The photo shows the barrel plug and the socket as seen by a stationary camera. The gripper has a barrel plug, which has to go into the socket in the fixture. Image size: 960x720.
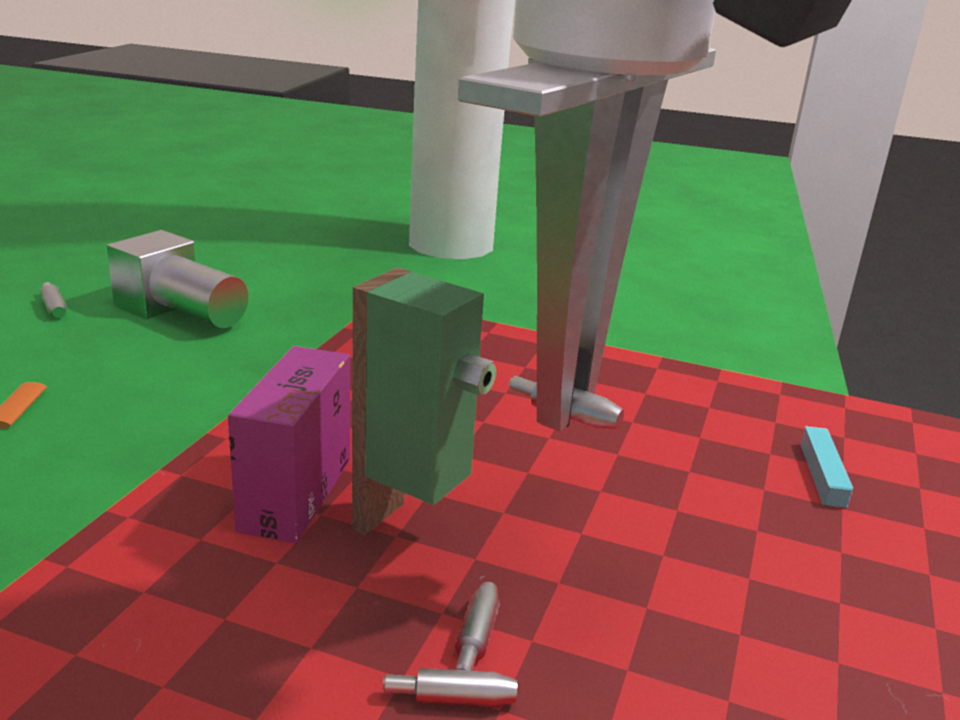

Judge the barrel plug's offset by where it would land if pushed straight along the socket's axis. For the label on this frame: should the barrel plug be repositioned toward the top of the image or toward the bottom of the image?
Bottom
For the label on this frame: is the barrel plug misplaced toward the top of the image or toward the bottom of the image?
Top
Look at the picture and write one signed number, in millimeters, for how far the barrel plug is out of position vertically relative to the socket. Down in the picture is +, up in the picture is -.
-1.6 mm
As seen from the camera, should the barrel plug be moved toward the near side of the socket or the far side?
near
